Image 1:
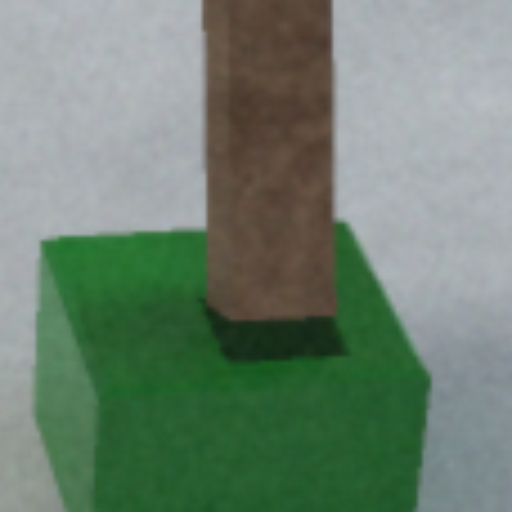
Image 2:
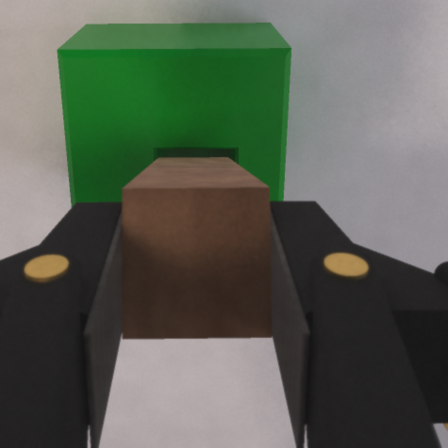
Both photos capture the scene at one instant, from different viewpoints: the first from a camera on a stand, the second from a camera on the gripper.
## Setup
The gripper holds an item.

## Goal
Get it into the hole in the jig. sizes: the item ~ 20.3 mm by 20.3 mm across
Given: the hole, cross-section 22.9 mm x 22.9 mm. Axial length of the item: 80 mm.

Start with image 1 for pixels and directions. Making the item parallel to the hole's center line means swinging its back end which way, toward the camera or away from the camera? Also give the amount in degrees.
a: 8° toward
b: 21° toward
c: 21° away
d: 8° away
b
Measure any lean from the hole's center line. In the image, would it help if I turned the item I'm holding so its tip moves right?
No
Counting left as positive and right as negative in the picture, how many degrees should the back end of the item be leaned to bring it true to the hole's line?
-5°
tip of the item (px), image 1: (270, 309)
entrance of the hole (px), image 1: (273, 326)
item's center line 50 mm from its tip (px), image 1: (267, 53)
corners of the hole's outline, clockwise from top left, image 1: (202, 299), (315, 292), (345, 353), (229, 361)
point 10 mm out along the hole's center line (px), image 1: (277, 282)
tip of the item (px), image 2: (193, 192)
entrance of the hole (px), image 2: (196, 185)
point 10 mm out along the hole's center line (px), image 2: (196, 202)
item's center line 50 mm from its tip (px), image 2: (194, 223)
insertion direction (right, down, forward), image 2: [0.00, -0.31, 0.95]
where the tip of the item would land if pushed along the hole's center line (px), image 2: (193, 186)
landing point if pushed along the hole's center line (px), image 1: (269, 327)
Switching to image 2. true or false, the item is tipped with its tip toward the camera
false
